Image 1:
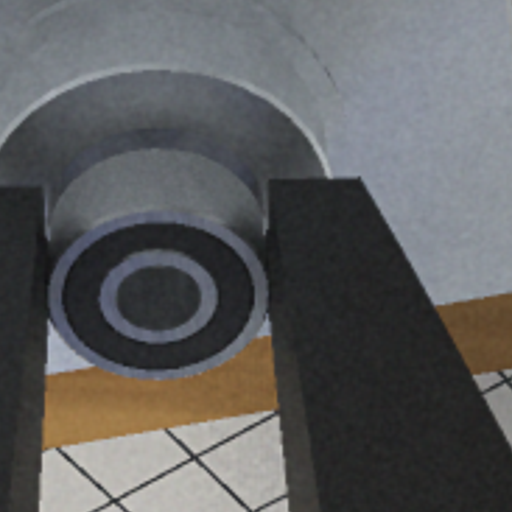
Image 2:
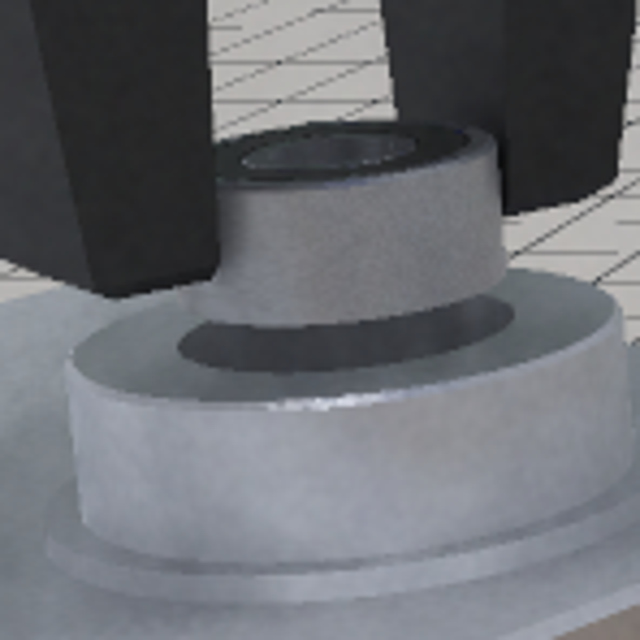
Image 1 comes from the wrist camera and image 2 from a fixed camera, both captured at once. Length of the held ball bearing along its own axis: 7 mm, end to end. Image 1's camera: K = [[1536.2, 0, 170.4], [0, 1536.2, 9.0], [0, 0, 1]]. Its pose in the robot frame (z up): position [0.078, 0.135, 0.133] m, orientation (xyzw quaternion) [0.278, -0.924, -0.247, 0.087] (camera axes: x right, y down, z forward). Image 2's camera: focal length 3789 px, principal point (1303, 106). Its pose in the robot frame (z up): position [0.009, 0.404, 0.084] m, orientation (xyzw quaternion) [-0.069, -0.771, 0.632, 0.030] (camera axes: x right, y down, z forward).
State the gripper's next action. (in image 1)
It's lined up and straight, so slide it straight in.
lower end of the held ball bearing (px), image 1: (156, 236)
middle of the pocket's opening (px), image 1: (156, 217)
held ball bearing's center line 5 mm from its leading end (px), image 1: (157, 277)
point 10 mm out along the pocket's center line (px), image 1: (158, 299)
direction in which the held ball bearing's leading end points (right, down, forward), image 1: [-0.02, -0.51, 0.86]
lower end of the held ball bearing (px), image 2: (343, 284)
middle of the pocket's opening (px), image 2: (347, 328)
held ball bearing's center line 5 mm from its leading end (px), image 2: (335, 195)
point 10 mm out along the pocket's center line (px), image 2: (331, 149)
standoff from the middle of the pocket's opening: 2 mm
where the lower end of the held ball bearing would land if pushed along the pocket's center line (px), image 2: (347, 328)
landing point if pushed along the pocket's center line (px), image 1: (156, 217)
